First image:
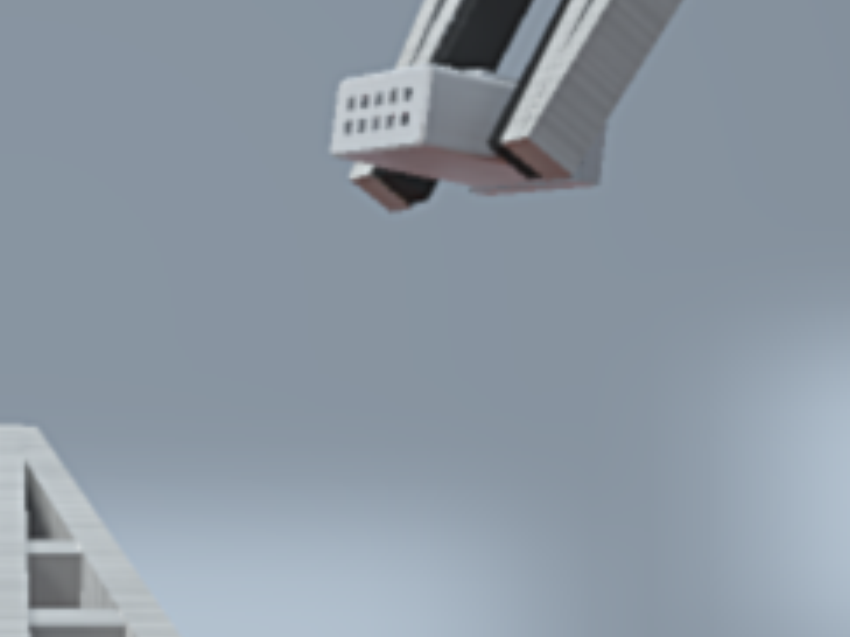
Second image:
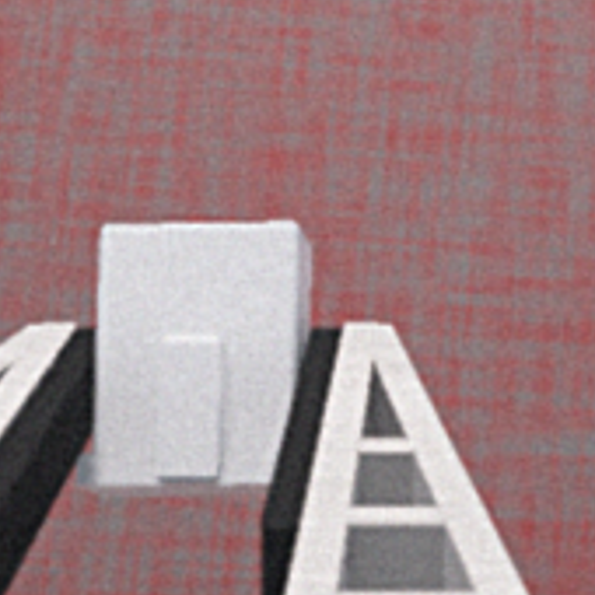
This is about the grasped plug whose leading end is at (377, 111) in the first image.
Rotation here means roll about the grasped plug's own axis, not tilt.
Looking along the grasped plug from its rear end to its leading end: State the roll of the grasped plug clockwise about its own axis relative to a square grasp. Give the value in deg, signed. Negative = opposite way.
-4
